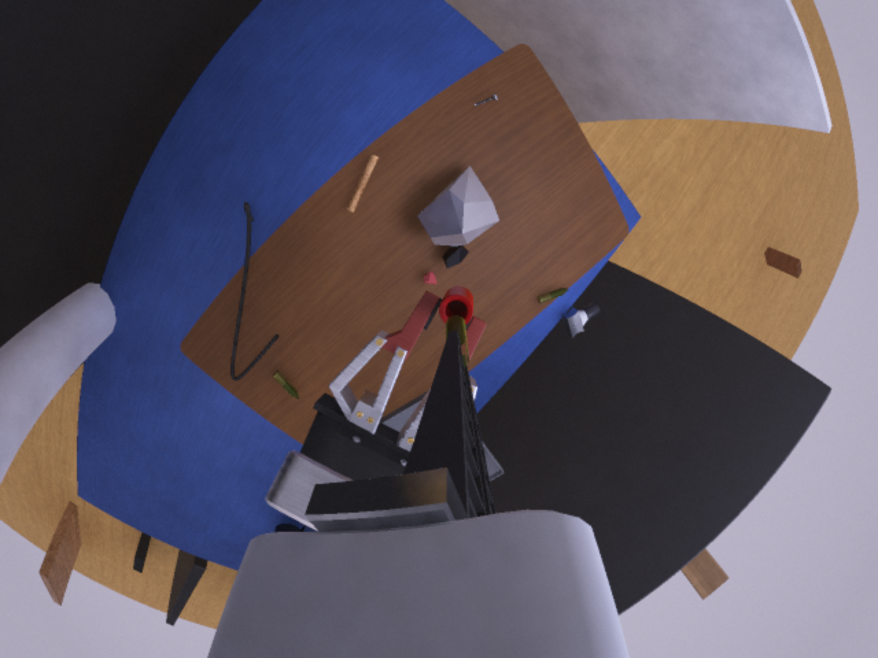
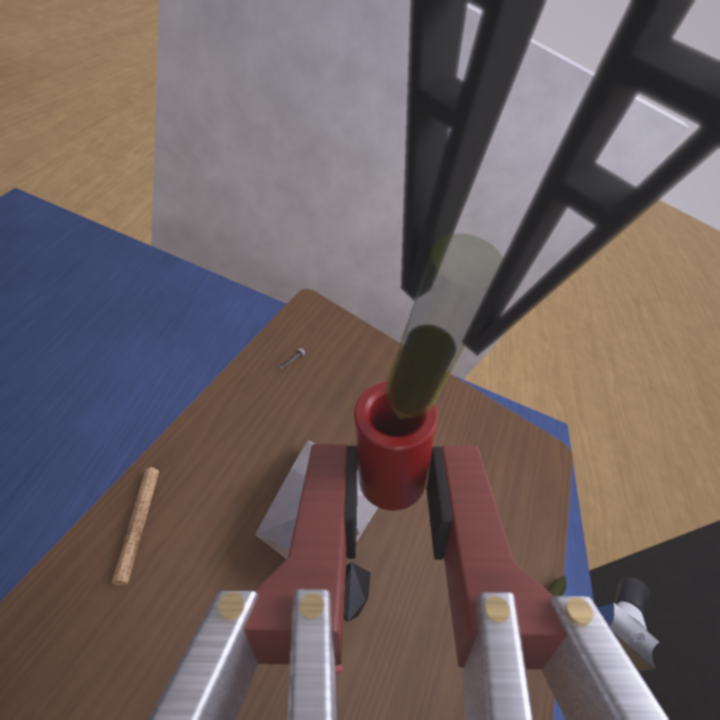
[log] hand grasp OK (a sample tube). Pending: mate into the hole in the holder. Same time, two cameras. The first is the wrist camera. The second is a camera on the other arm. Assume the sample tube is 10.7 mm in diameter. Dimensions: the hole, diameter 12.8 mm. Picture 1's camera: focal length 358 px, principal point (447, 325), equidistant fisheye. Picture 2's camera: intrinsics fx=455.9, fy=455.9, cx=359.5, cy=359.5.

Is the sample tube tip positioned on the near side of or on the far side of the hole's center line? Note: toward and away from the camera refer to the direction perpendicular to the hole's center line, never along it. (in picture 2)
near side
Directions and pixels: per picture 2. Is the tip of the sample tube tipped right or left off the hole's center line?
left
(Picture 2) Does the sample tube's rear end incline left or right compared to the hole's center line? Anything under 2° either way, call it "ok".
right
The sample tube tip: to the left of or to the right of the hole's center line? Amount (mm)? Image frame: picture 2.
1.4 mm right
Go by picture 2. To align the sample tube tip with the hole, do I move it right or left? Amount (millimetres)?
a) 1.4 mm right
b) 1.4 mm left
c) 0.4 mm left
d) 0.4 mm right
b
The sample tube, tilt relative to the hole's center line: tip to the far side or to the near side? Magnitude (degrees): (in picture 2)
6° to the far side
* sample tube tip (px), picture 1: (455, 317)
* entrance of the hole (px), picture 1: (455, 311)
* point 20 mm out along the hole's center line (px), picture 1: (453, 319)
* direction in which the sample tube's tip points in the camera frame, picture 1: [0.00, -0.42, 0.91]
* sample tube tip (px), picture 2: (401, 413)
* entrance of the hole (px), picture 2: (395, 411)
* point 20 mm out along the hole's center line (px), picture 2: (398, 355)
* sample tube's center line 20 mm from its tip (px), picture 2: (421, 366)
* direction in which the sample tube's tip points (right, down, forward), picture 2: [-0.12, 0.55, 0.83]
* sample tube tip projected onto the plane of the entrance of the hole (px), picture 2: (400, 421)
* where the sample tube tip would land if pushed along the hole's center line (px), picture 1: (455, 316)
